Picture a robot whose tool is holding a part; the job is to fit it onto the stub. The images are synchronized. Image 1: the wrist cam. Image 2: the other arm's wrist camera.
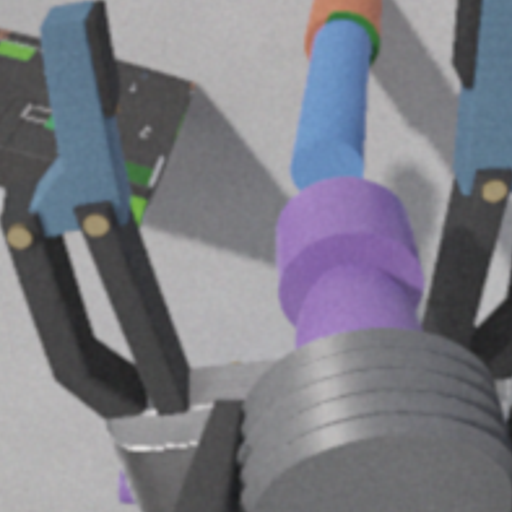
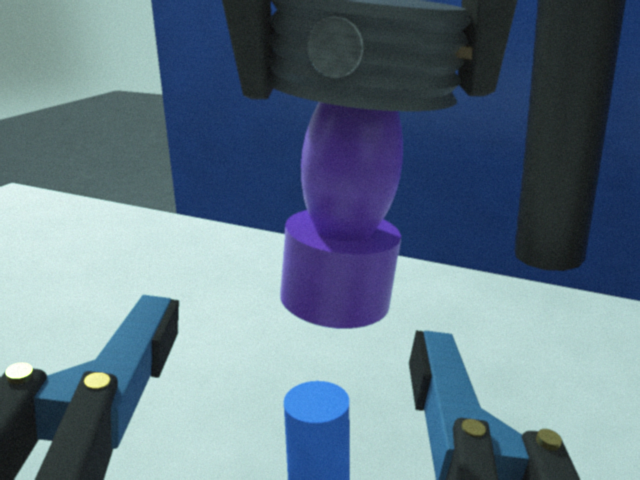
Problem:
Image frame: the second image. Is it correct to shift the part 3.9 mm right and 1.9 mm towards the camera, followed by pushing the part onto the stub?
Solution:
No. That move goes the wrong way. Tilt the part's tail end 6.9° left, pivoting on its leading end. Move the part 3.9 mm left and 1.9 mm towards the camera. Then push it straight on.

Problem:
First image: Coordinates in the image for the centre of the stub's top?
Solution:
(327, 171)

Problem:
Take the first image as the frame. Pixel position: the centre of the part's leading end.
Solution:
(343, 232)

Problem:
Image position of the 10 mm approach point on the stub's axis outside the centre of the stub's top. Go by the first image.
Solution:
(323, 201)

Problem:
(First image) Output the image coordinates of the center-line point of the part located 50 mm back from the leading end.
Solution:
(379, 490)

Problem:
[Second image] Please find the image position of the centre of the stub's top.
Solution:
(316, 400)

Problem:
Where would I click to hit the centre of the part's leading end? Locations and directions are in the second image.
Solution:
(334, 300)

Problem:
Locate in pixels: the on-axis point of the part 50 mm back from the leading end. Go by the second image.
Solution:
(368, 26)

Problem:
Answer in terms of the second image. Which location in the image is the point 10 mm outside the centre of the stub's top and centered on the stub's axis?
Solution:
(315, 359)

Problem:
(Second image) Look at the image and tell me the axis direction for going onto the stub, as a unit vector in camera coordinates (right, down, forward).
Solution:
[0.02, 0.91, 0.40]

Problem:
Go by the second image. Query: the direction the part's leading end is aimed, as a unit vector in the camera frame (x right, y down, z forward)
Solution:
[-0.10, 0.91, 0.40]

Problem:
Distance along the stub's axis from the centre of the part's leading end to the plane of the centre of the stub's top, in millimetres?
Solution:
21.9 mm

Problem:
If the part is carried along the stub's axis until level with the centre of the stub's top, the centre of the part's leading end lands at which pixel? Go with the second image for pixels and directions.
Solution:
(335, 394)

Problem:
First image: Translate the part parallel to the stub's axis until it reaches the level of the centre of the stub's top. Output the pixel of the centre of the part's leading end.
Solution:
(348, 161)

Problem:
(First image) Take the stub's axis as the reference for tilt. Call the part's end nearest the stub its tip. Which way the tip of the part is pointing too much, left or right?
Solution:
It points too much to the left.

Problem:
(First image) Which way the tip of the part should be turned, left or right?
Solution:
It should be turned to the right.
